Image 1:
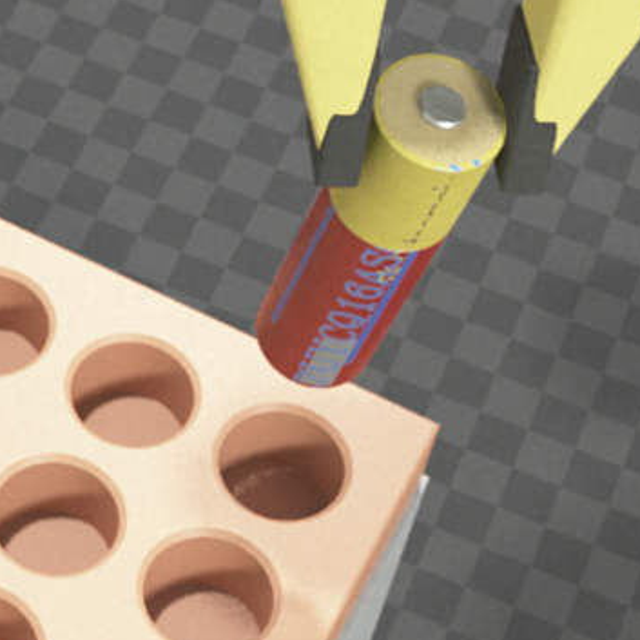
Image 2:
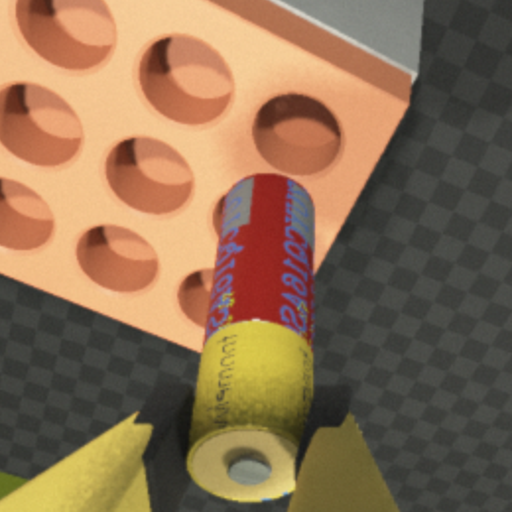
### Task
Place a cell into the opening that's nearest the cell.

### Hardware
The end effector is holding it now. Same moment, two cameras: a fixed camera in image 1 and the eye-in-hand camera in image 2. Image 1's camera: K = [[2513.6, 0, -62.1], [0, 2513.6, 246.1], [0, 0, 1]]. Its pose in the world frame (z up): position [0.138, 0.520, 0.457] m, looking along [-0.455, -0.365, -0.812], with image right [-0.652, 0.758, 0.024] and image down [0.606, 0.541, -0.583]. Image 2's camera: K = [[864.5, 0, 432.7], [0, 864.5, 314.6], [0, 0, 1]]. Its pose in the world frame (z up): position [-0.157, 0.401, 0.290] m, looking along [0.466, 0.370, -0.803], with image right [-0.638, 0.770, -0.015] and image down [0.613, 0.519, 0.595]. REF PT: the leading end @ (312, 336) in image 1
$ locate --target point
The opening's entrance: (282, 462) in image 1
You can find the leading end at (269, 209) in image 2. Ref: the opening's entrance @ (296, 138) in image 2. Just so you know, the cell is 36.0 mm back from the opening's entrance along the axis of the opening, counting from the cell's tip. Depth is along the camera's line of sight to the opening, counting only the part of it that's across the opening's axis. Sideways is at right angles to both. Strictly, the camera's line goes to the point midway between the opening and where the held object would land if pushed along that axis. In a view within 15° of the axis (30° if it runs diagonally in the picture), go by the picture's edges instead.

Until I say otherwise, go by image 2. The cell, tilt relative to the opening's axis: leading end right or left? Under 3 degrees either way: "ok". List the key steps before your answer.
Leading end at (269, 209)
50 mm back along its center line: (255, 391)
If it were straight, that would be at (216, 368)
The difference has a component of 44.7 px right
At about 6.42 px/mm, that's 44.7 / 6.42 = 7.0 mm
Its back end leans asin(7.0 / 50) = 8° that way, so its leading end points left
Final answer: Left
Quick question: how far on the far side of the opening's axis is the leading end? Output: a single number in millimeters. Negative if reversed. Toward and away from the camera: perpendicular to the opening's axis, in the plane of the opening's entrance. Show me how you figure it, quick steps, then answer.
Image 2: leading end at (269, 209), opening at (296, 138)
Image 1: leading end at (312, 336), opening at (282, 462)
Let g be the gap along the axis, d the offset away from image 2's camera, and s the offset to the right in image 2
s ≈ -0.5 mm
In image 2 it looks 15.4 mm out along the axis: 0.45 g + 0.89 d = 15.4
In image 1 it looks 19.8 mm out along the axis: 0.53 g - 0.84 d - 0.09 s = 19.8
Solving: g = 35.9 mm, d = -0.9 mm
Final answer: -0.9
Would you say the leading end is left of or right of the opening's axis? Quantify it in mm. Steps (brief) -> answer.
Leading end at (269, 209), opening at (296, 138)
Gap along the axis ≈ 36.0 mm
Pushed straight in, it lands at (295, 134)
Its miss has a component of 2.1 px left
Scale that way ≈ 4.32 px/mm
Offset = 2.1 / 4.32 = 0.5 mm
Final answer: Left, 0.5 mm
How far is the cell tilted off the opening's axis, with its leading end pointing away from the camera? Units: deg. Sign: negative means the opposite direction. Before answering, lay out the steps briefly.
Leading end at (269, 209)
50 mm back along its center line: (255, 391)
If it were straight, that would be at (216, 368)
The difference has a component of 12.8 px away from the camera
At about 4.68 px/mm, that's 12.8 / 4.68 = 2.7 mm
Its back end leans asin(2.7 / 50) = 3° that way, so its leading end points toward the camera
Final answer: -3
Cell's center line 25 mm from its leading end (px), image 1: (357, 257)
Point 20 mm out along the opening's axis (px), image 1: (299, 397)
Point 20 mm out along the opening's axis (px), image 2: (282, 177)
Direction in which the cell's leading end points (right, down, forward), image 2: [-0.09, -0.67, 0.73]
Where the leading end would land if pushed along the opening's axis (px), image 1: (281, 457)
